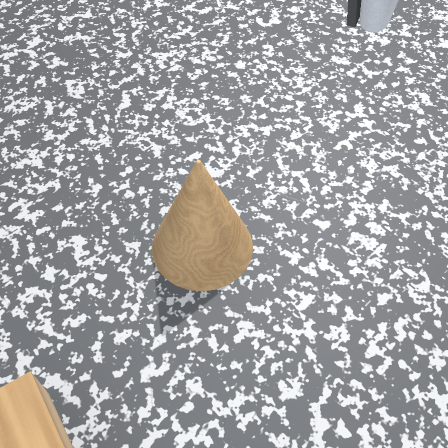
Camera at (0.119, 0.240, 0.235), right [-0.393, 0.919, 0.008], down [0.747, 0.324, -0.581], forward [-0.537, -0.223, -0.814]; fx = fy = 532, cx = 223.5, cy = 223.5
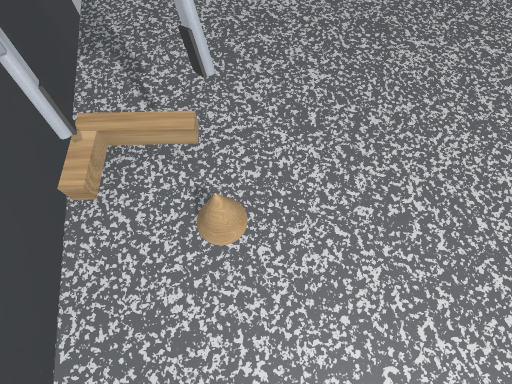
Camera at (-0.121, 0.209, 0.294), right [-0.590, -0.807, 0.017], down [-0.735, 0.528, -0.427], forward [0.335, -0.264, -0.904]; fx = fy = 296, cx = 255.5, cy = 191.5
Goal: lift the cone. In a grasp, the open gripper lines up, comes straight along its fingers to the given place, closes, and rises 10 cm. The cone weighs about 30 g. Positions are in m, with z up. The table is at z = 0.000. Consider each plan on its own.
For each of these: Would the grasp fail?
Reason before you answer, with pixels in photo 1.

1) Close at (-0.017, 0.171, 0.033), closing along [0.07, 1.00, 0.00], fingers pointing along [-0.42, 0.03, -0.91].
Open fingertips: (136, 185) and (266, 239)
Their height above the table: 0.033 m
Way in: clear.
The fingers overlap it by 0.024 m from their tips.
Width at the pads: 0.026 m
Once gripped, the pads press on it about 25° from head-on.
Weight: about 30 g
Center of mass: (201, 227)
The pads can hold that.
Answer: No

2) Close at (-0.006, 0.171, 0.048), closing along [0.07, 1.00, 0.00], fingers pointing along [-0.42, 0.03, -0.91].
Open fingertips: (120, 181) and (259, 239)
Their height above the table: 0.048 m
Way in: clear.
The fingers overlap it by 0.002 m from their tips.
They meet a corner or a slope.
That's too steep for friction to hold.
Answer: Yes

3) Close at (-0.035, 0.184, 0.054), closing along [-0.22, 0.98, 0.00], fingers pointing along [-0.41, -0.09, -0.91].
Open fingertips: (164, 152) and (316, 174)
Their height above the table: 0.054 m
Way in: clear.
The fingers overlap it by 0.017 m from their tips.
They only catch its edge, so the first finger pushes it aside.
Answer: Yes

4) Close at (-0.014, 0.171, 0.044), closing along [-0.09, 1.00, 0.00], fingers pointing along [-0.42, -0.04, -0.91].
Open fingertips: (125, 183) and (270, 221)
Their height above the table: 0.044 m
Way in: clear.
The fingers overlap it by 0.014 m from their tips.
Width at the pads: 0.016 m
Once gripped, the pads press on it about 25° from head-on.
Weight: about 30 g
Center of mass: (201, 227)
The pads can hold that.
Answer: No

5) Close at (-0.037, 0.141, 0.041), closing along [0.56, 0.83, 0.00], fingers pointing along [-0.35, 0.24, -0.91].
Open fingertips: (128, 111) and (197, 198)
Their height above the table: 0.041 m
Way in: a finger hits the cone at (193, 170).
Answer: Yes

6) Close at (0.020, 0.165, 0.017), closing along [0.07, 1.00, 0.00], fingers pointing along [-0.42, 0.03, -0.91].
Open fingertips: (92, 257) and (222, 317)
Their height above the table: 0.017 m
Way in: clear.
Between the pads: nothing. They close 0.016 m short of it.
Answer: Yes

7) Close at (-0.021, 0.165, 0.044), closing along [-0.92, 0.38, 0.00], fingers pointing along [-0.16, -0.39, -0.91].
Open fingertips: (131, 228) and (243, 147)
Their height above the table: 0.044 m
Way in: clear.
The fingers overlap it by 0.023 m from their tips.
Width at the pads: 0.020 m
Once gripped, the pads press on it about 20° from head-on.
Weight: about 30 g
Center of mass: (201, 227)
The pads can hold that.
Answer: No

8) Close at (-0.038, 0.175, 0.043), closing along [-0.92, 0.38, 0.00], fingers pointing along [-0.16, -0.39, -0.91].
Open fingertips: (169, 209) and (274, 132)
Their height above the table: 0.043 m
Way in: clear.
The fingers overlap it by 0.023 m from their tips.
Width at the pads: 0.020 m
Once gripped, the pads press on it about 25° from head-on.
Weight: about 30 g
Center of mass: (201, 227)
The pads can hold that.
Answer: No
